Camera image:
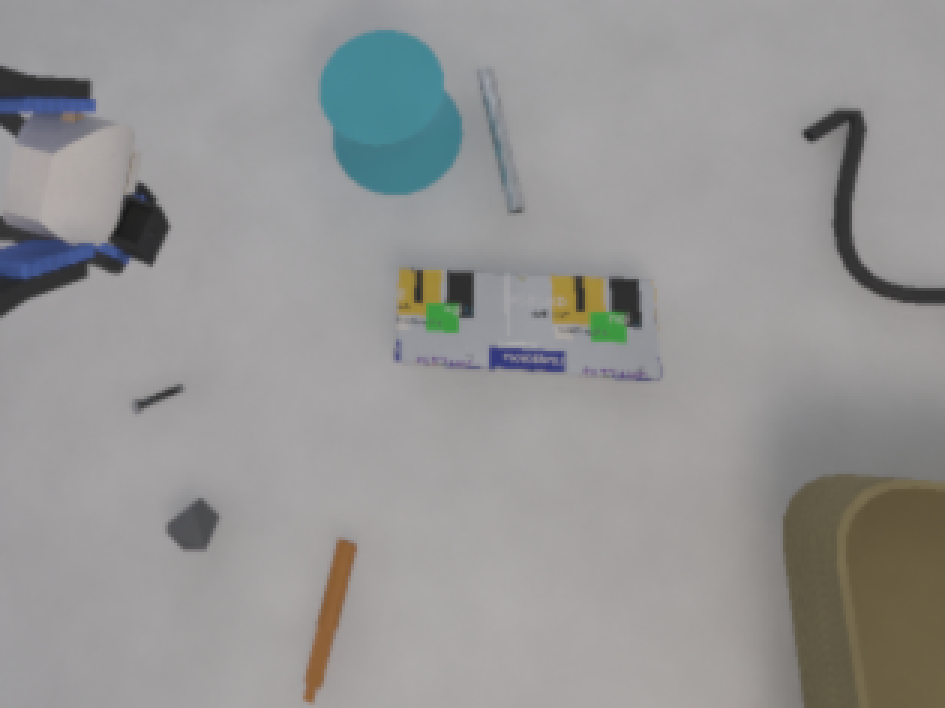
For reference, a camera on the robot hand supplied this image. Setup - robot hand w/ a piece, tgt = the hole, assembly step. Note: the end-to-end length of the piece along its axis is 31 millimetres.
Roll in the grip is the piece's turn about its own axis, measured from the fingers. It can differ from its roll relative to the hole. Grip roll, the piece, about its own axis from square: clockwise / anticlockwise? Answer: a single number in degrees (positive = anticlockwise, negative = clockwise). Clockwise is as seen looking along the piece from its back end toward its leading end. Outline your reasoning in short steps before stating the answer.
Across its leading end, its midline runs from [122, 188] to [130, 148]
Square in the fingers, that would run from [126, 188] to [126, 148]
So it's rolled about 12° clockwise
Answer: -12
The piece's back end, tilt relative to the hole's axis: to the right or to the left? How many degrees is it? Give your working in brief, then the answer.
Leading end at [126, 168]
30 mm back along its center line: [31, 181]
If it were straight, that would be at [101, 123]
The difference has a component of 68.3 px to the left
At about 6.42 px/mm, that's 68.3 / 6.42 = 10.6 mm
Its back end leans asin(10.6 / 30) = 21° that way, so its leading end points to the right
Answer: Left, 21°
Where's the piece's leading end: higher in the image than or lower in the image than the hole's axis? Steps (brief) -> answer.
Leading end at [126, 168], hole at [132, 221]
Gap along the axis ≈ 27.0 mm
Pushed straight in, it lands at [141, 196]
Its miss has a component of 25.3 px toward the top of the picture
Scale that way ≈ 4.36 px/mm
Offset = 25.3 / 4.36 = 5.8 mm
Answer: Higher
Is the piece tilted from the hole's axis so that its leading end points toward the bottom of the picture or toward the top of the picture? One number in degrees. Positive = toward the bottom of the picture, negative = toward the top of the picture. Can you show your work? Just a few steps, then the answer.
Leading end at [126, 168]
30 mm back along its center line: [31, 181]
If it were straight, that would be at [101, 123]
The difference has a component of 54.3 px toward the bottom of the picture
At about 6.1 px/mm, that's 54.3 / 6.1 = 8.9 mm
Its back end leans asin(8.9 / 30) = 17° that way, so its leading end points toward the top of the picture
Answer: -17
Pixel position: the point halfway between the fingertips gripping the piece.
[65, 176]
